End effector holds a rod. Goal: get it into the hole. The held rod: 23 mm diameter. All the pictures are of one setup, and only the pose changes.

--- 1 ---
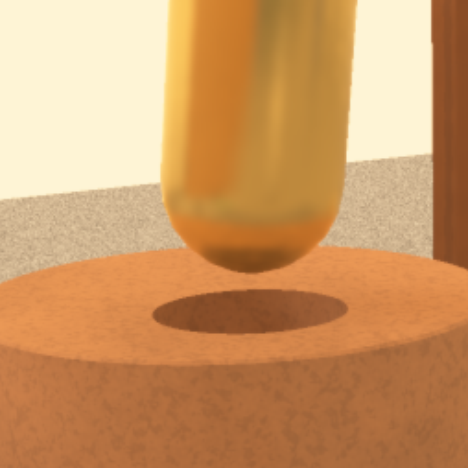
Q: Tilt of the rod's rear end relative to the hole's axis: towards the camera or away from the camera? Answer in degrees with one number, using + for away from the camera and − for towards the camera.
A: 1

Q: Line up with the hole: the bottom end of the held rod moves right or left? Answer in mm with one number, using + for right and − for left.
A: 0

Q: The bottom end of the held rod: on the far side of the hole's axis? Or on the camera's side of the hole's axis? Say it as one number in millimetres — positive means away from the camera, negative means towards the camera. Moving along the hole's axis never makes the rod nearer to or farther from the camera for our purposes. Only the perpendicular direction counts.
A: -2

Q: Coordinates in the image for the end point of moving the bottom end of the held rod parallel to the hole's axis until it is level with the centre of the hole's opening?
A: [248, 314]

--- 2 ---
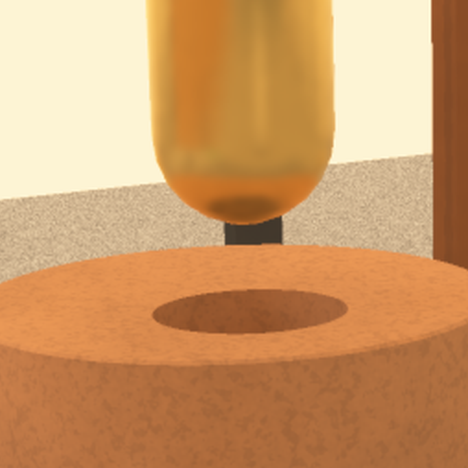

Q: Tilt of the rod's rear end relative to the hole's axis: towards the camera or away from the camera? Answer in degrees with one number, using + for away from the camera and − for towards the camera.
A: 0

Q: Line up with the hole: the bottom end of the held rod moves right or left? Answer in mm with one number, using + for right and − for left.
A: 0

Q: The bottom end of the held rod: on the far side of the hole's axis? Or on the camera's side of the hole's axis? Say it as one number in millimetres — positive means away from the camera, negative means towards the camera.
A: 1

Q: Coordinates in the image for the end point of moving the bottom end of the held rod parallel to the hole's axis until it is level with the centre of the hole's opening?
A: [249, 309]

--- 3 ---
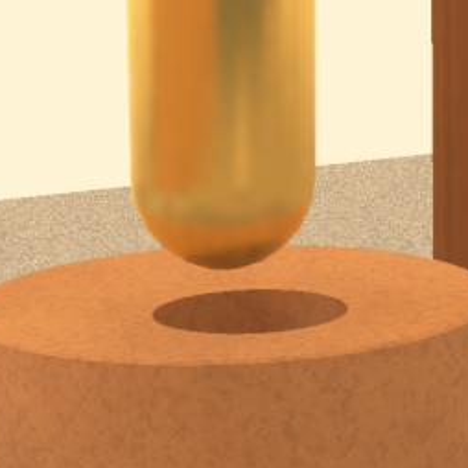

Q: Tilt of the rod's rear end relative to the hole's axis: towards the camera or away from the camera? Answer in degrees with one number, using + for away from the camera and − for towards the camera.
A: 2

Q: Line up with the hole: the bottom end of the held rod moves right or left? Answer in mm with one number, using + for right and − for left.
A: 3

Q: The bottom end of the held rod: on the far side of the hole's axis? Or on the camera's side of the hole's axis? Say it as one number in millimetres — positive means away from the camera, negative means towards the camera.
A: -5

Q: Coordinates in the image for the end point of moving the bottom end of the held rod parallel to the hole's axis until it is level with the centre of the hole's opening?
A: [226, 320]

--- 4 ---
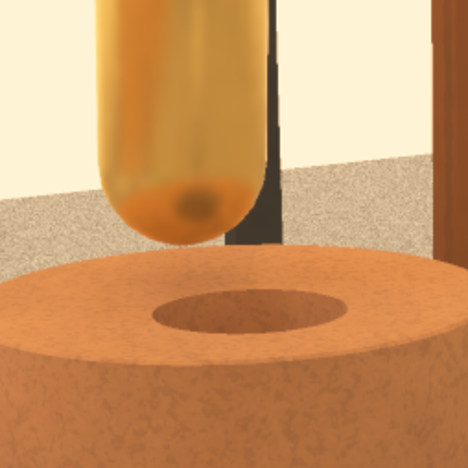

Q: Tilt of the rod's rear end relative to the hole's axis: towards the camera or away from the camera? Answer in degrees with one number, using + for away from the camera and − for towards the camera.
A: -1

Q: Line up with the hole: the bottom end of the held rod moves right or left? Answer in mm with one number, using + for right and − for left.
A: 9

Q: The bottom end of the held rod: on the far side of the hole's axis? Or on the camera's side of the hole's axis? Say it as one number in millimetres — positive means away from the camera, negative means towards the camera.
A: 22

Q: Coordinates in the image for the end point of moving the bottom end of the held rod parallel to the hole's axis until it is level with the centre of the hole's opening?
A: [183, 278]

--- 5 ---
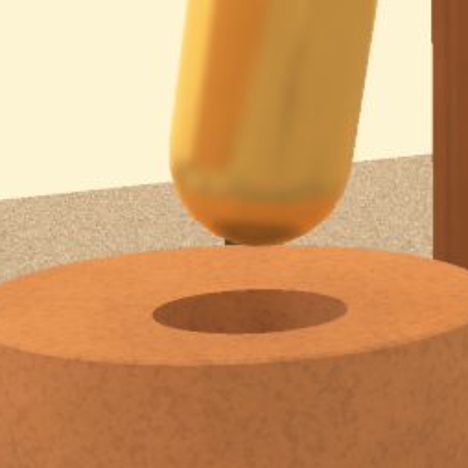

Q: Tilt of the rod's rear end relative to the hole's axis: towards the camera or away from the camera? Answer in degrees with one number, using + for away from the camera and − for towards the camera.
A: -3

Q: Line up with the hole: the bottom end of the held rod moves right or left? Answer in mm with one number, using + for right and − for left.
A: 0

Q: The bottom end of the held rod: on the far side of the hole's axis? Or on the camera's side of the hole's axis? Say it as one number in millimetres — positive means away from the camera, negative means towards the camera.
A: -2

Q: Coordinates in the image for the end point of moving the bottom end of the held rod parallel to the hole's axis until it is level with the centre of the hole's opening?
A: [250, 314]

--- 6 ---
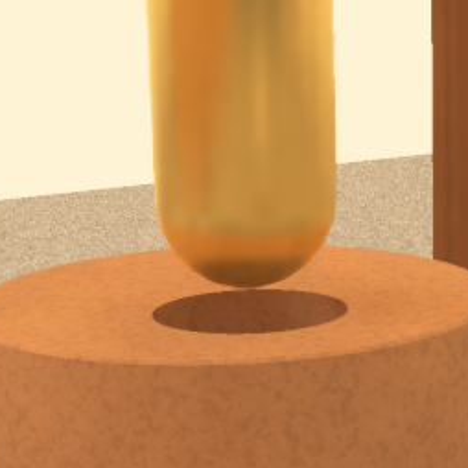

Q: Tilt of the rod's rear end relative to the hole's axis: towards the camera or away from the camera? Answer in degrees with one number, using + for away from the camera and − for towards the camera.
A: 0

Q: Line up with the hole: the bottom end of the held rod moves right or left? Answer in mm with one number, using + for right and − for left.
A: 0

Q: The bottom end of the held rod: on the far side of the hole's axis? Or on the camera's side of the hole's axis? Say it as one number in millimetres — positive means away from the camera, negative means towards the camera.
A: 0

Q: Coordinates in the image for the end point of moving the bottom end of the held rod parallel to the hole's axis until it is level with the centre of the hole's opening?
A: [249, 310]

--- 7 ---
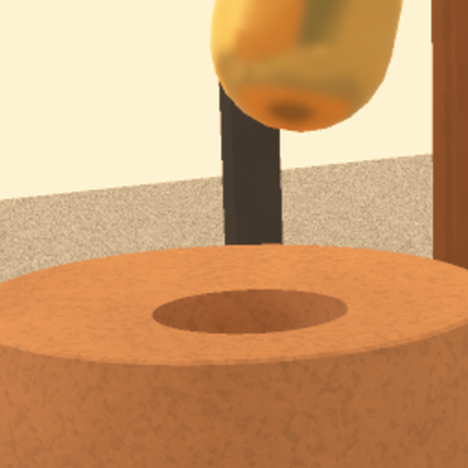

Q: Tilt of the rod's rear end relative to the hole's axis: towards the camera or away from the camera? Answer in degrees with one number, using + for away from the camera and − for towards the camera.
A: 6

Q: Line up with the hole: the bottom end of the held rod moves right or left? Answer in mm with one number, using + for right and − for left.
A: -5

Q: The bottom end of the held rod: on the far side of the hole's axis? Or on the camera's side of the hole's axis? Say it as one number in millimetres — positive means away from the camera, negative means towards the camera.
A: 1

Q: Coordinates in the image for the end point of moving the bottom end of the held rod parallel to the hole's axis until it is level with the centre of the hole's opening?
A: [289, 307]

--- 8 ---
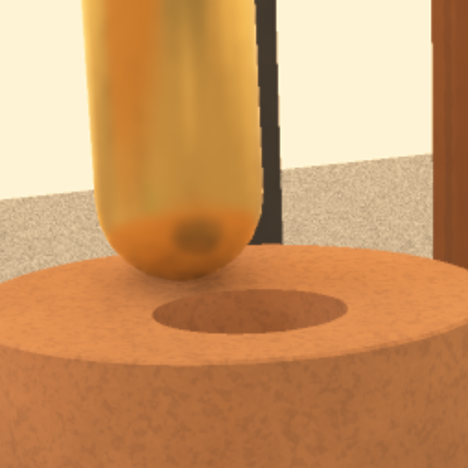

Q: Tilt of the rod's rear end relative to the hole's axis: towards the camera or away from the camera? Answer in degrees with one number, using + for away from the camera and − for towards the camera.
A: 0

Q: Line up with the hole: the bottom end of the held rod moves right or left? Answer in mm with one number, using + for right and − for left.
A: 9

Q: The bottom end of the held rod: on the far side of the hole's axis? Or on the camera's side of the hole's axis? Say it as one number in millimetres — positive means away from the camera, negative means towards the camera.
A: 21

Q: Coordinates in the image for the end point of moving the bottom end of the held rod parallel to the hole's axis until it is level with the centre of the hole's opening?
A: [183, 278]
